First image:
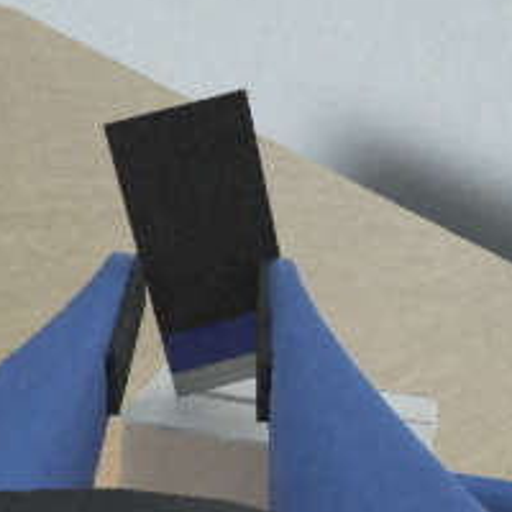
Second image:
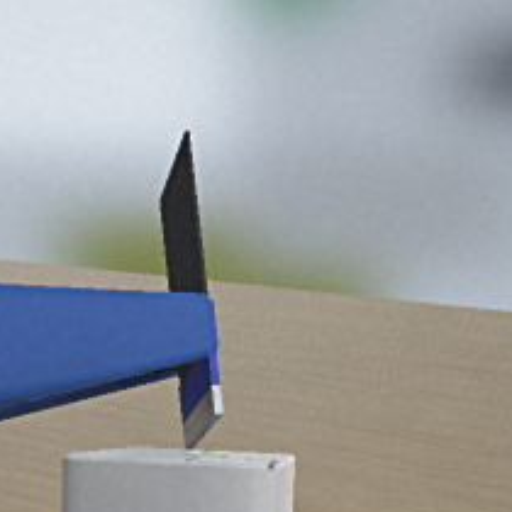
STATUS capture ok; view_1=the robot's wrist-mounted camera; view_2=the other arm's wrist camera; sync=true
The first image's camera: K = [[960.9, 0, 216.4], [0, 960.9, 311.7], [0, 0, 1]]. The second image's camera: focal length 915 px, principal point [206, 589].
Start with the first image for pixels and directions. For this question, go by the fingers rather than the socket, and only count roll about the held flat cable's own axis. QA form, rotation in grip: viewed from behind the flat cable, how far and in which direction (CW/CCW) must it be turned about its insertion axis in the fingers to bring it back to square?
10.9° CW
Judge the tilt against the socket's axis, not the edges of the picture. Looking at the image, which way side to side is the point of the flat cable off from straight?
Right
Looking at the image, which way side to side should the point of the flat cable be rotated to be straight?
Left
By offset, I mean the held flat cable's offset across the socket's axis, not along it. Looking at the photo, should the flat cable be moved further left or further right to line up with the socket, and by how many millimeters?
Further right, 1.4 mm
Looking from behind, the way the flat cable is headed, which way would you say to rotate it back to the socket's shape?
Clockwise.
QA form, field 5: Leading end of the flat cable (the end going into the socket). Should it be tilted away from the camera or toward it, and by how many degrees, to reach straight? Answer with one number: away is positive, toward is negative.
-8.2°
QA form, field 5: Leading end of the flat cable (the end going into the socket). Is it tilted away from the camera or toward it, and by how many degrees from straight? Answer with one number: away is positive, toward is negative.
8.2°
